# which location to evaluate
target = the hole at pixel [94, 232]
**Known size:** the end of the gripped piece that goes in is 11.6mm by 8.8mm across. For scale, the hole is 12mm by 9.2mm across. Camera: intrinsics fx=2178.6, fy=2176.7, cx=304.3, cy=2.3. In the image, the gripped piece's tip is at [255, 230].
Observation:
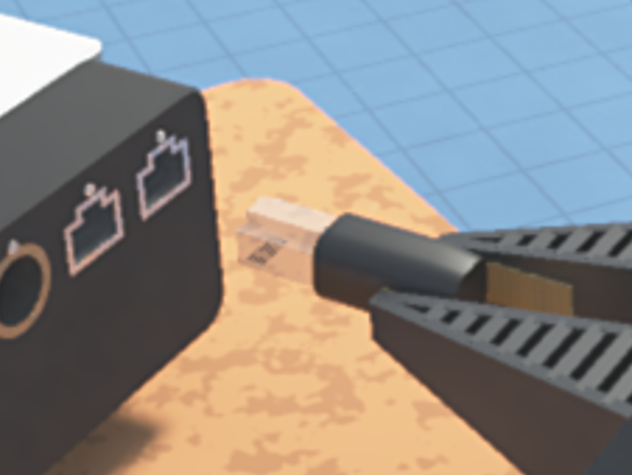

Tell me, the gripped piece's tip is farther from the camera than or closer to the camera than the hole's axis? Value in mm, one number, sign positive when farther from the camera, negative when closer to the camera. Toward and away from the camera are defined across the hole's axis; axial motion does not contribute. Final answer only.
+9.5
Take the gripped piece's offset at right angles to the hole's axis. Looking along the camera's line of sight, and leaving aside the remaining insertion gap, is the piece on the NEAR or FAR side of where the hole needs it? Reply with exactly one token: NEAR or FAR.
FAR
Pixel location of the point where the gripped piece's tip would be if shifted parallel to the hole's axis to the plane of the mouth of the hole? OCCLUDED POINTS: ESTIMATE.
[139, 194]
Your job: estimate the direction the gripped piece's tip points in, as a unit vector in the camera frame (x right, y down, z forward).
[-0.85, -0.21, 0.48]
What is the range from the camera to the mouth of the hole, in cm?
37.4 cm
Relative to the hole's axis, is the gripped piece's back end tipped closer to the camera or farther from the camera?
farther
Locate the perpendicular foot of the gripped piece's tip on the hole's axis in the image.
[211, 270]
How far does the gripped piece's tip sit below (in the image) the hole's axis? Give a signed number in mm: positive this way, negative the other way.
-8.6
